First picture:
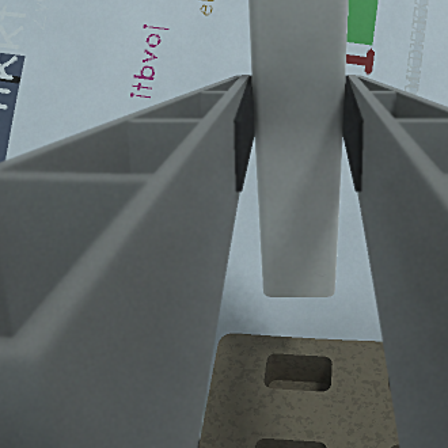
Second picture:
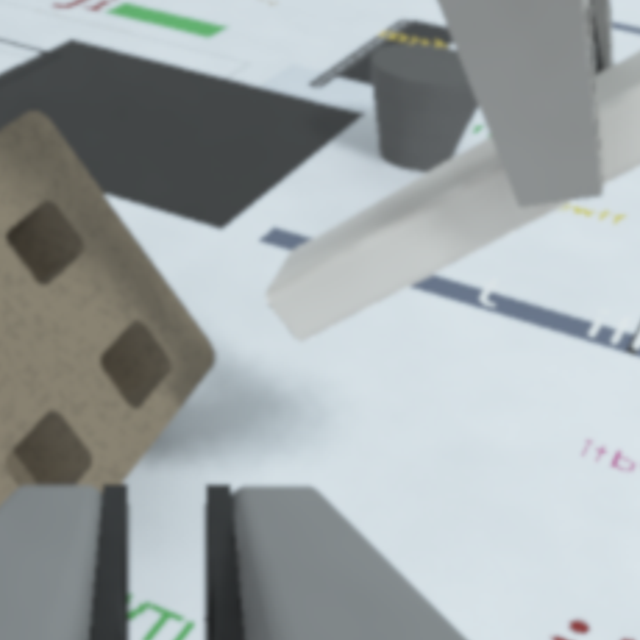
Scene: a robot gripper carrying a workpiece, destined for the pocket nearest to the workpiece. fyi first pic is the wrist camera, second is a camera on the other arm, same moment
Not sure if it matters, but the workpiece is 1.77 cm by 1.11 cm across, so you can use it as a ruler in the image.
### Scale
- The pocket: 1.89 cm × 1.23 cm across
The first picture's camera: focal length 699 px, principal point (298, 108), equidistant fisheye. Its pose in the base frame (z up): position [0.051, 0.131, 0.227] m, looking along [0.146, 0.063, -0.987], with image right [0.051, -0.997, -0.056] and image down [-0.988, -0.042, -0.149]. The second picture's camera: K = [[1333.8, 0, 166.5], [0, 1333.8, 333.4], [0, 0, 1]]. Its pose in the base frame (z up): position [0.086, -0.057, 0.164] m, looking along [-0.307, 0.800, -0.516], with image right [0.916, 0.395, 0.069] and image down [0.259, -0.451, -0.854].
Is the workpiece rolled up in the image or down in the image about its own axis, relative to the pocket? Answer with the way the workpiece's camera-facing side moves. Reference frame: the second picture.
Down
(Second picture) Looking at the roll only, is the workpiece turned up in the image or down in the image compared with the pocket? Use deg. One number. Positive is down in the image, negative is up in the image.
4
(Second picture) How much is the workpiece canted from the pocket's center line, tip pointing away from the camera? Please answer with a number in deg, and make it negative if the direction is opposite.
0
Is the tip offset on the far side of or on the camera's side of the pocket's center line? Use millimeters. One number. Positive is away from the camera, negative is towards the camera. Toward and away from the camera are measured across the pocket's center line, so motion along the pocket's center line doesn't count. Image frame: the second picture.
0.8
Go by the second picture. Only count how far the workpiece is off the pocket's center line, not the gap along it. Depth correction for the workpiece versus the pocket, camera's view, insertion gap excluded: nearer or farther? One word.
nearer
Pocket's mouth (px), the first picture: (298, 372)
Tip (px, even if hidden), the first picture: (299, 281)
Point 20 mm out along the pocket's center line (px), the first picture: (298, 331)
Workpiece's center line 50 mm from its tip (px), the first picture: (298, 120)
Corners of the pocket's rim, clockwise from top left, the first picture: (267, 352), (332, 356), (330, 392), (263, 387)
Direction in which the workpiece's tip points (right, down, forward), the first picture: [0.00, 0.82, 0.58]
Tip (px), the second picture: (294, 296)
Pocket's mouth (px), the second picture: (136, 363)
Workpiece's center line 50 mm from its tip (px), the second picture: (546, 158)
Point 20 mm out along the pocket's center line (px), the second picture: (213, 320)
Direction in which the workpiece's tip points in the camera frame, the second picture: [-0.71, 0.40, 0.58]
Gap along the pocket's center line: 36.5 mm
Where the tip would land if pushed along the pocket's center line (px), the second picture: (147, 377)
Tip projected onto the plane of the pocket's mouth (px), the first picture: (299, 362)
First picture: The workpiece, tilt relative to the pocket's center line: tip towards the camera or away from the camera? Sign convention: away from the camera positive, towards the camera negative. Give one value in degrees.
0
